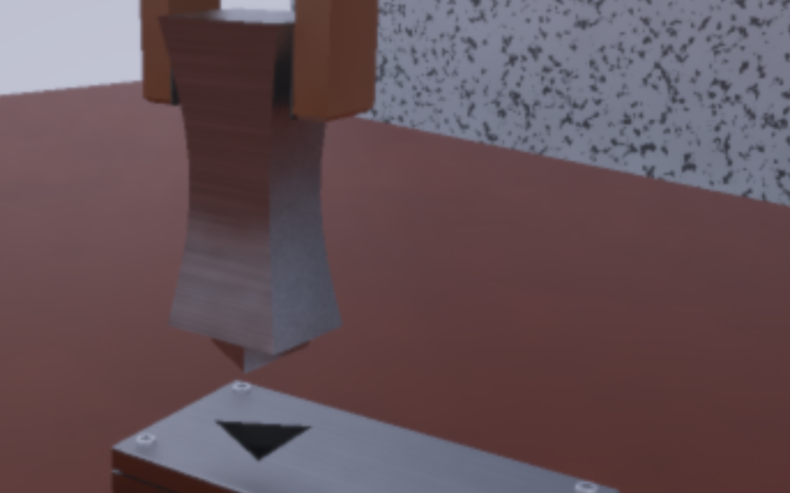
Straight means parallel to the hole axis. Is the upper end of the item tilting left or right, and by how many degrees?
Left, 2 degrees

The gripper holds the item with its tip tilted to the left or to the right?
The tip is tilted to the right.

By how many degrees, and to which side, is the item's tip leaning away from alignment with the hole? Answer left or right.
2 degrees, right

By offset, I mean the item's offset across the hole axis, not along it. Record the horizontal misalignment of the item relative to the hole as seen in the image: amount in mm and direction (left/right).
2 mm left

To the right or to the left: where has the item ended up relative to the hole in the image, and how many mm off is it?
To the left, 2 mm

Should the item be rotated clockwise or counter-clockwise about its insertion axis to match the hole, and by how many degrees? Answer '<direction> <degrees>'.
counter-clockwise 6

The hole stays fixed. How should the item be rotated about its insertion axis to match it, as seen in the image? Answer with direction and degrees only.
counterclockwise 6 degrees
